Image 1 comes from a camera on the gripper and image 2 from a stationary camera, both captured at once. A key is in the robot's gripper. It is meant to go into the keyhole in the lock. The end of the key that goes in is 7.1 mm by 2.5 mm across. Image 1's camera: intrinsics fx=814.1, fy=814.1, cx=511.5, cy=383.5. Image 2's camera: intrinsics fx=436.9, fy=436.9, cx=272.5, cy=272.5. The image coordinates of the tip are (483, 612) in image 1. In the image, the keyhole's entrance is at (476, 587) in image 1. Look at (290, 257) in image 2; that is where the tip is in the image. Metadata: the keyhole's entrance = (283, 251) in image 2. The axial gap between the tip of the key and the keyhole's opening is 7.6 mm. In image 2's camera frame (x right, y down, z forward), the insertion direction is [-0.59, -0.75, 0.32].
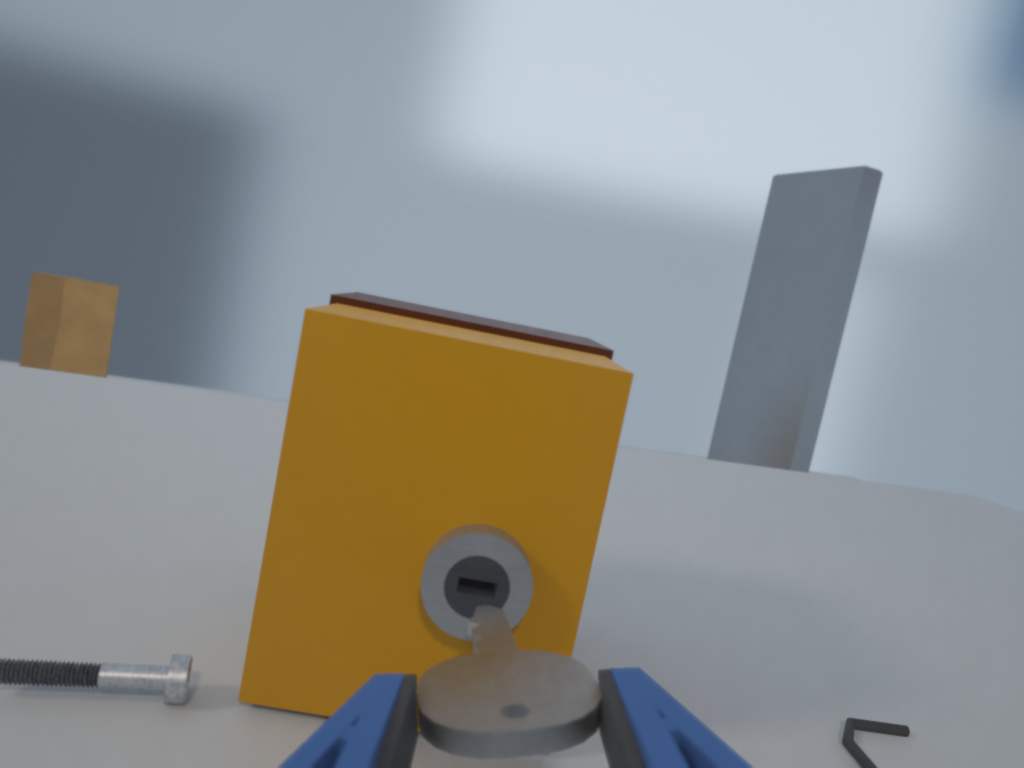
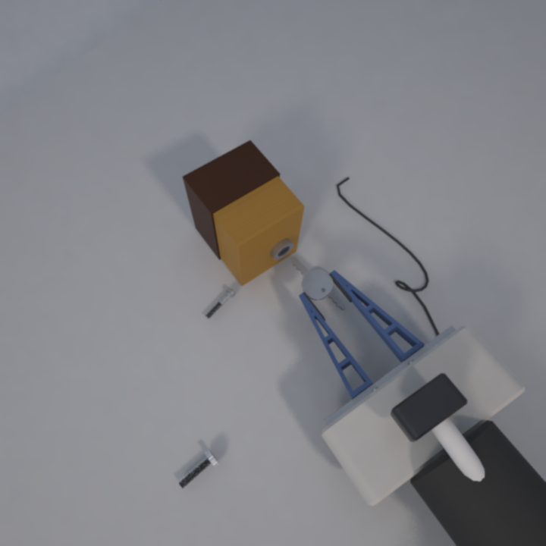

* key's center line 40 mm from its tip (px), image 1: (511, 710)
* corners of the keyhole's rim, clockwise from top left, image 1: (459, 576), (497, 583), (494, 598), (456, 591)
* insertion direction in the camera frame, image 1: [-0.04, -0.12, 0.99]
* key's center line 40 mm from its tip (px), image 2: (320, 287)
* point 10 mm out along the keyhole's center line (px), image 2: (290, 259)
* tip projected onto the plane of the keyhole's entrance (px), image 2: (285, 251)
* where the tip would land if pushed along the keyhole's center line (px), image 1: (482, 596)

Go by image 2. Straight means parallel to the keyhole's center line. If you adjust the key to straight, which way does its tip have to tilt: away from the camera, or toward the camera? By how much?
Toward the camera, 3 degrees

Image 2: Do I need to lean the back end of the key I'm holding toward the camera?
No.

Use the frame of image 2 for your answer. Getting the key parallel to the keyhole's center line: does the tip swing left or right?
right

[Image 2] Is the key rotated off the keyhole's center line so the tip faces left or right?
left

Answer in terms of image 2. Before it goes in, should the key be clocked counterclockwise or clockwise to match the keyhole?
clockwise

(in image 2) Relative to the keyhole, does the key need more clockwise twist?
Yes.

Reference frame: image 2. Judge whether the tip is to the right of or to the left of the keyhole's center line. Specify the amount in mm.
right, 0.8 mm

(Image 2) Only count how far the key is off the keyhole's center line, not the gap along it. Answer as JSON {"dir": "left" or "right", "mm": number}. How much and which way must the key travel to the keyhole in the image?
{"dir": "left", "mm": 0.8}

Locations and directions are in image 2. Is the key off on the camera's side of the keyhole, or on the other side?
the other side

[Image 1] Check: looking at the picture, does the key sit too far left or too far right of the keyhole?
Too far right

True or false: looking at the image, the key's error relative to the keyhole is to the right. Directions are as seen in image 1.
True
